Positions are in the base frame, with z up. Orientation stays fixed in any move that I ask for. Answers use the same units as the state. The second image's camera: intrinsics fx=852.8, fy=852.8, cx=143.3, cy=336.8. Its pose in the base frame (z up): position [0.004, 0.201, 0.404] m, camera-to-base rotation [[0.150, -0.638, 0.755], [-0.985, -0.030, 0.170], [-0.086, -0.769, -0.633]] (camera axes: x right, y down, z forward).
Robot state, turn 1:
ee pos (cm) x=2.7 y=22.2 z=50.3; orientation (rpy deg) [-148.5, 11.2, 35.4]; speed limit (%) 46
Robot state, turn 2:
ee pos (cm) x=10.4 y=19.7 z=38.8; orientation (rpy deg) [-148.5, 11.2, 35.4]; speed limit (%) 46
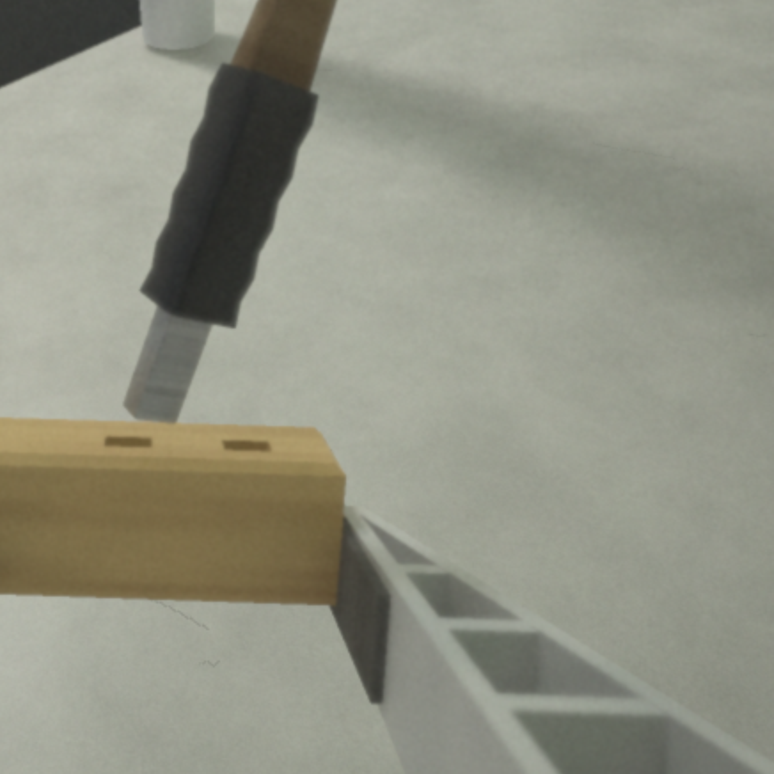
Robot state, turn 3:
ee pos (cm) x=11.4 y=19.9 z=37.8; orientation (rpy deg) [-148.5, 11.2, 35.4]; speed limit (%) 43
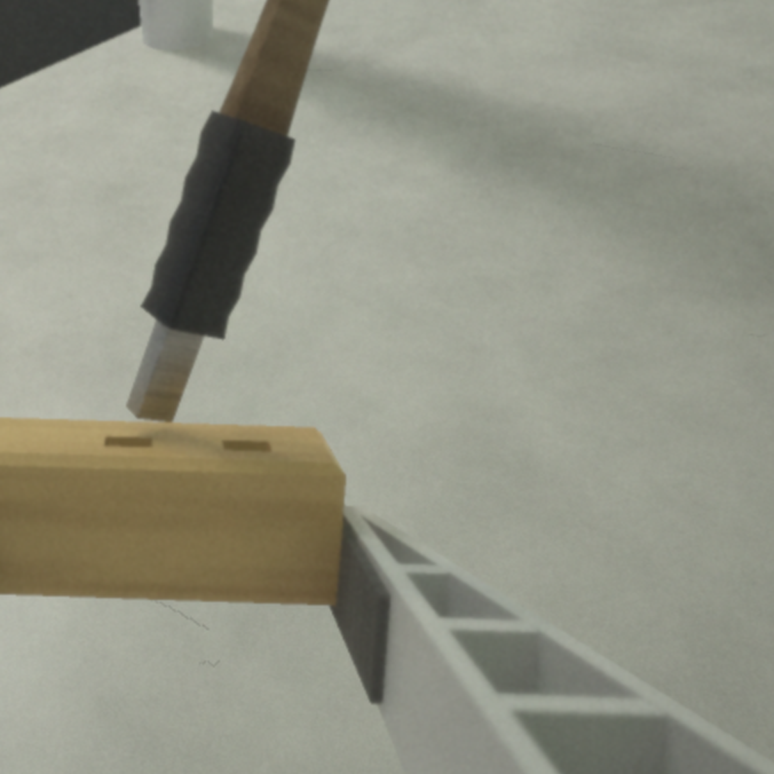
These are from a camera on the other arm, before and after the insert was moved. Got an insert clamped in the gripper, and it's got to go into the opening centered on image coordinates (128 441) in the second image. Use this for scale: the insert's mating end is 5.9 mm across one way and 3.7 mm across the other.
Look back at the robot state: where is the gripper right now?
x=11.4 y=19.9 z=37.8

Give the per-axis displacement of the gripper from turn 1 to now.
x=8.7 y=-2.3 z=-12.5
